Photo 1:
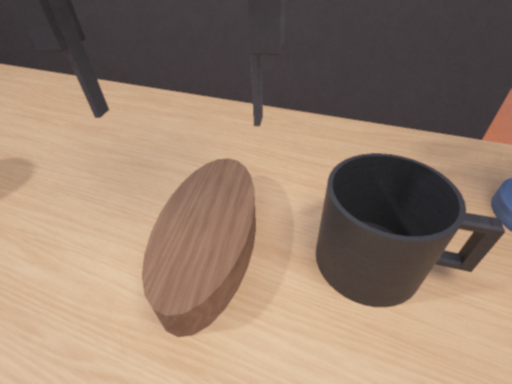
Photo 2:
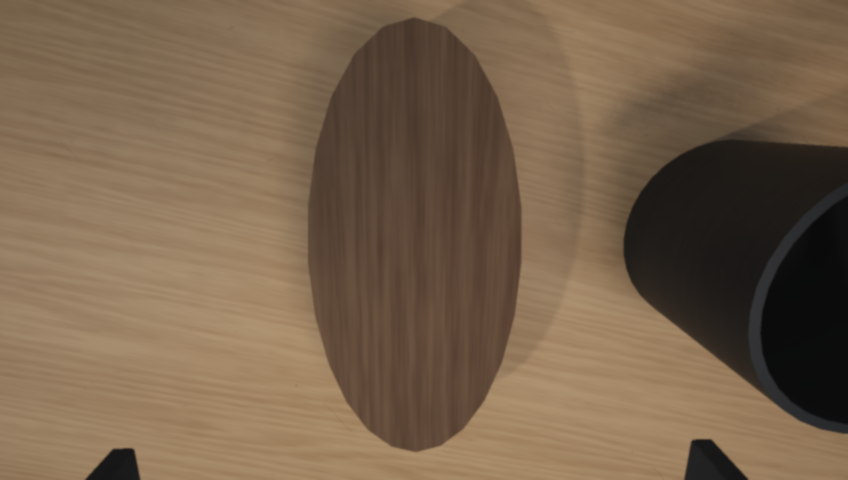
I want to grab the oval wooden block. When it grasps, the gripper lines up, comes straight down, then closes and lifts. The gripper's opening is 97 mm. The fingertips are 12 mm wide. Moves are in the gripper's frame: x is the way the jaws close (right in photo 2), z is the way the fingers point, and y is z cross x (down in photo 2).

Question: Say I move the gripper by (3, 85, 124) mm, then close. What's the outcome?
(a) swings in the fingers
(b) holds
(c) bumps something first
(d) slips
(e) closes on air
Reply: d

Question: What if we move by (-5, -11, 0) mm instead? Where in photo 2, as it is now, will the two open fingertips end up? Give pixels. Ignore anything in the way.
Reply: (100, 423) and (666, 415)
